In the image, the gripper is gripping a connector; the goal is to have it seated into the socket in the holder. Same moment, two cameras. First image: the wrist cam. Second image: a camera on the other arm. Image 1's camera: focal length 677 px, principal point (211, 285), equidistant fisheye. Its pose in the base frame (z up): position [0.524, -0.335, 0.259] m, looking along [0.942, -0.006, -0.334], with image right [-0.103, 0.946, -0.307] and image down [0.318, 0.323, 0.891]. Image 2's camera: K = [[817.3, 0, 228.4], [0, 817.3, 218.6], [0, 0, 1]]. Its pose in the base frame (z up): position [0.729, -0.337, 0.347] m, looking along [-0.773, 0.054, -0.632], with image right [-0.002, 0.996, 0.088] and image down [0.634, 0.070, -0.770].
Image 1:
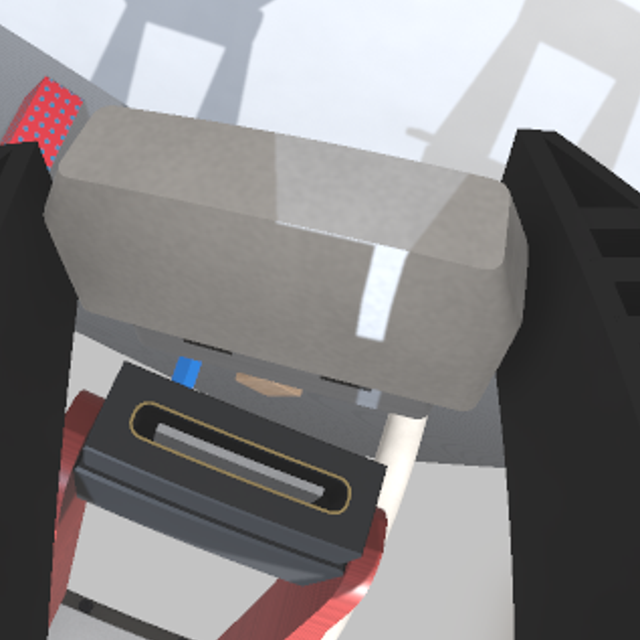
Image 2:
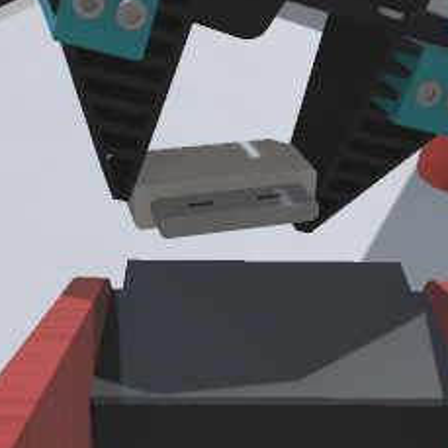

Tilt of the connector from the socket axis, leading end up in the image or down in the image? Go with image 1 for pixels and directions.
down
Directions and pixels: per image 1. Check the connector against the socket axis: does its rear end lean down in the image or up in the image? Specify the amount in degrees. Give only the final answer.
up, 6°
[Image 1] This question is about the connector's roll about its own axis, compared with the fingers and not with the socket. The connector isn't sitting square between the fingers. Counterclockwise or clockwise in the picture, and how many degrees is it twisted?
Clockwise, 18°
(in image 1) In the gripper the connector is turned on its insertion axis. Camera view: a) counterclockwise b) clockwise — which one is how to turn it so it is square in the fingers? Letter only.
a
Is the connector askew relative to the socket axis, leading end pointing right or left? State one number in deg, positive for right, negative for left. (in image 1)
+14
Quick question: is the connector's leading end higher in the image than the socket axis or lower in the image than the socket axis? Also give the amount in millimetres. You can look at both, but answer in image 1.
higher, 3 mm
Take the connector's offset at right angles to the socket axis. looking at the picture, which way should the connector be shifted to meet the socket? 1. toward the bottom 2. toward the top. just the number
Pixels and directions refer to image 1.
1
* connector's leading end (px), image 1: (282, 365)
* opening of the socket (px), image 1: (242, 459)
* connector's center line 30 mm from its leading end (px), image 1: (278, 179)
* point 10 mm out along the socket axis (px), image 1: (256, 442)
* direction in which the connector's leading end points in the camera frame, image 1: [0.09, 0.57, 0.82]
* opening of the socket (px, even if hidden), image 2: (262, 298)
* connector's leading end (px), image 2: (241, 220)
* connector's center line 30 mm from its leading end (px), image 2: (204, 163)
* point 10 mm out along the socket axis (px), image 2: (259, 268)
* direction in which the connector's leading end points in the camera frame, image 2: [0.28, 0.46, -0.84]
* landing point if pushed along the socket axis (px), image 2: (247, 307)
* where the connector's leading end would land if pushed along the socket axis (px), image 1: (230, 442)
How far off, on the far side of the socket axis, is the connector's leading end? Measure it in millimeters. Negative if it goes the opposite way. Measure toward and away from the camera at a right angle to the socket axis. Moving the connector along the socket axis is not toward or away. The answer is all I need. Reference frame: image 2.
+2
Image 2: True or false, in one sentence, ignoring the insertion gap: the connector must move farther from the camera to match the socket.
False, it must not move farther from the camera.
